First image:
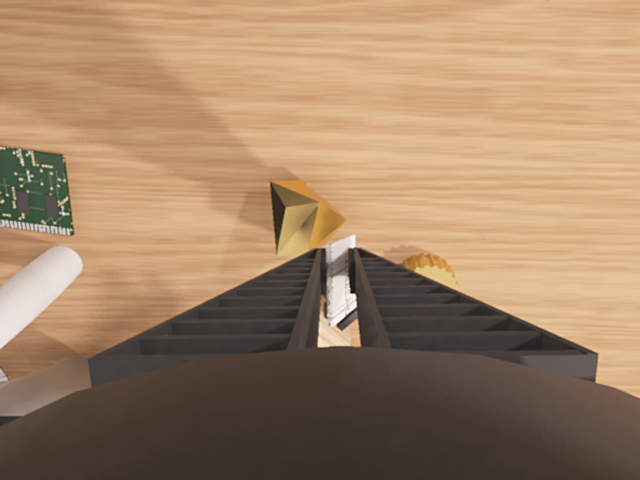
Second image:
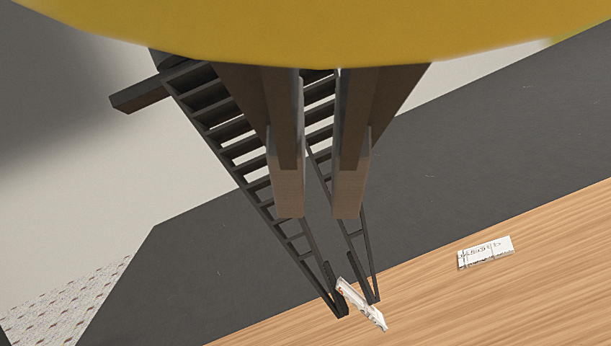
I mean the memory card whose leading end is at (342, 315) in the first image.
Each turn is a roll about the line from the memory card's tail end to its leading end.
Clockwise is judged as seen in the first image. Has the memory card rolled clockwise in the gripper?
yes
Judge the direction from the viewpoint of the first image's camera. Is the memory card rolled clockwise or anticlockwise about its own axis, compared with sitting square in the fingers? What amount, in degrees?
clockwise, 25°
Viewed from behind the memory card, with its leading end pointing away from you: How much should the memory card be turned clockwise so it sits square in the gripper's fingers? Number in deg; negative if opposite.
-25
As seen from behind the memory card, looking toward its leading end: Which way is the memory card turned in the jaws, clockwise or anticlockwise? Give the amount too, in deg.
clockwise, 25°
